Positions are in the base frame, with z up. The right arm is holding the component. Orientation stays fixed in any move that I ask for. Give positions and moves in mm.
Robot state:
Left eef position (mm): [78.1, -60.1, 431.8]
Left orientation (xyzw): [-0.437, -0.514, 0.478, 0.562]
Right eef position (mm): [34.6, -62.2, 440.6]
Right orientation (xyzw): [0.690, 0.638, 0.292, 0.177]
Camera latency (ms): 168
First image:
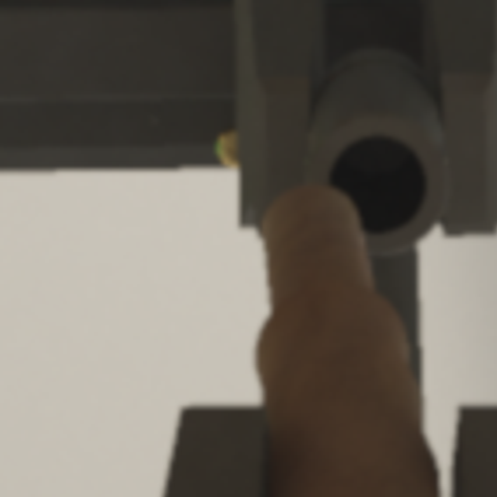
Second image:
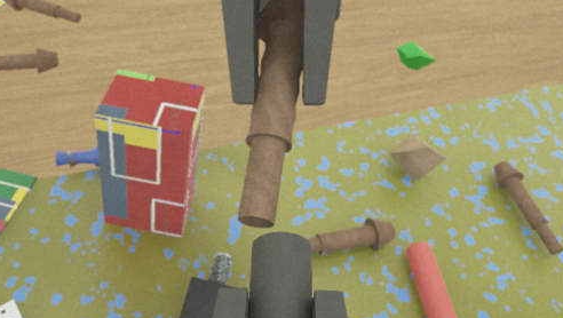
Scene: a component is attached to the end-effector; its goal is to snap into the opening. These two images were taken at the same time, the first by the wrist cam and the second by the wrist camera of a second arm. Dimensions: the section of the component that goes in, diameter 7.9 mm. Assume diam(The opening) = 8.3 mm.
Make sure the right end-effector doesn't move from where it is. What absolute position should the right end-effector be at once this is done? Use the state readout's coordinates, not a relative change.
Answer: [34.6, -62.2, 440.6]
